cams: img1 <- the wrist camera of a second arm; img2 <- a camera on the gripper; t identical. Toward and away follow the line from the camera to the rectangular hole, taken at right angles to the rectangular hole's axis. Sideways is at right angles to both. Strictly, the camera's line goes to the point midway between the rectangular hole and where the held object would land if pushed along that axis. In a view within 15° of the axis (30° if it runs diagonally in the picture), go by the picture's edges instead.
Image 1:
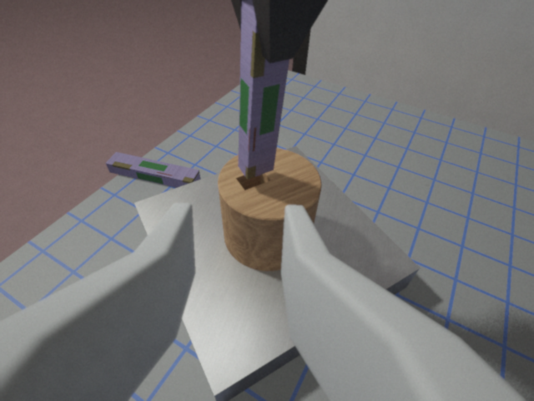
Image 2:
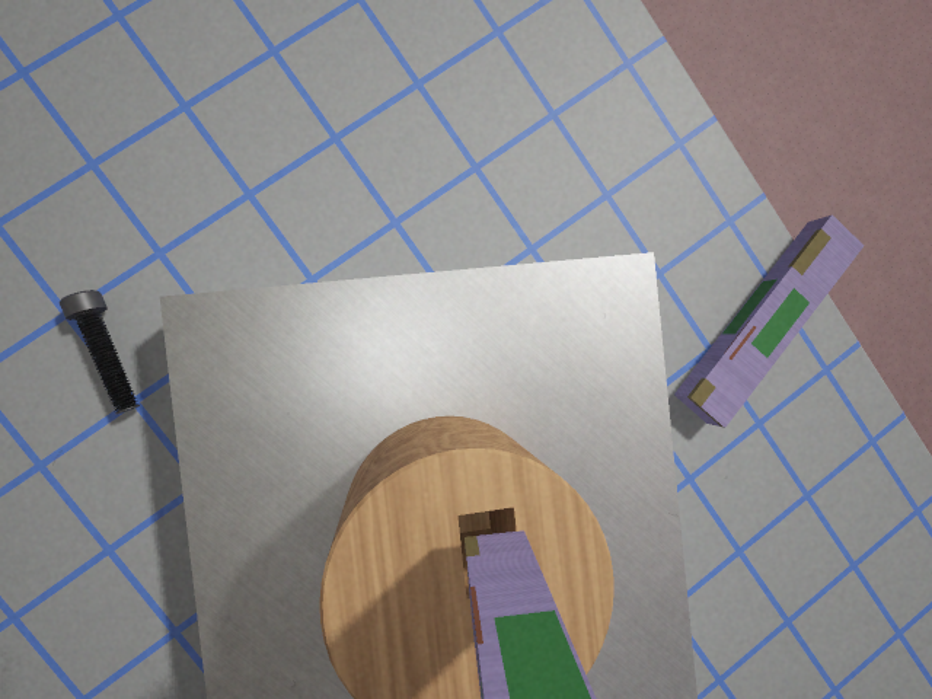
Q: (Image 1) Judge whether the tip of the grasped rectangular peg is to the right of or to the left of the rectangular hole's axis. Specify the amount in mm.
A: 2 mm right
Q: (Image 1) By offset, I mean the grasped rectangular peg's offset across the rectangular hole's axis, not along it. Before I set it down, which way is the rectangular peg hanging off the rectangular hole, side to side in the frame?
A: Right
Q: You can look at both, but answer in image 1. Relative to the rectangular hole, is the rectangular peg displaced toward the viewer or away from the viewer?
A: Away from the viewer
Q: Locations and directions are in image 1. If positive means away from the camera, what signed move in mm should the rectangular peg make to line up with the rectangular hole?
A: -1 mm
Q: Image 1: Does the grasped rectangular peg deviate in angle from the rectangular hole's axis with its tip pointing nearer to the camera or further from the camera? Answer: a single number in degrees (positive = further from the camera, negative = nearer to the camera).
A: 4
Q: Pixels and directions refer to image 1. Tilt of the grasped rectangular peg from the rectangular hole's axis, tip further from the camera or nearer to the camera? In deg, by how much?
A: 4° further
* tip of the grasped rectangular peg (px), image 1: (255, 168)
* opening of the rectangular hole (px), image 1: (253, 179)
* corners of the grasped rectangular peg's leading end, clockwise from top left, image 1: (237, 166), (263, 157), (273, 170), (247, 179)
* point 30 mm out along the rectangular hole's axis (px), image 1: (253, 141)
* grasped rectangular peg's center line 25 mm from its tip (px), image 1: (258, 136)
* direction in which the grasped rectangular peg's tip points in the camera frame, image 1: [-0.09, 0.63, 0.77]
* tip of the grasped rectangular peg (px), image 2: (498, 577)
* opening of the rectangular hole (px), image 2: (490, 552)
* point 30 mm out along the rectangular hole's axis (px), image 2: (521, 620)
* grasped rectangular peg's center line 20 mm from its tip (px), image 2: (511, 631)
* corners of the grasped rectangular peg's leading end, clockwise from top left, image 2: (464, 537), (524, 530), (531, 617), (472, 624)
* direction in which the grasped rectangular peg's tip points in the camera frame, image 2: [-0.05, -0.03, 1.00]
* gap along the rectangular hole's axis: 9 mm
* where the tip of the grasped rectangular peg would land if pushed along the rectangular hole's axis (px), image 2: (490, 560)
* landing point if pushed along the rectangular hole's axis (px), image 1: (255, 178)
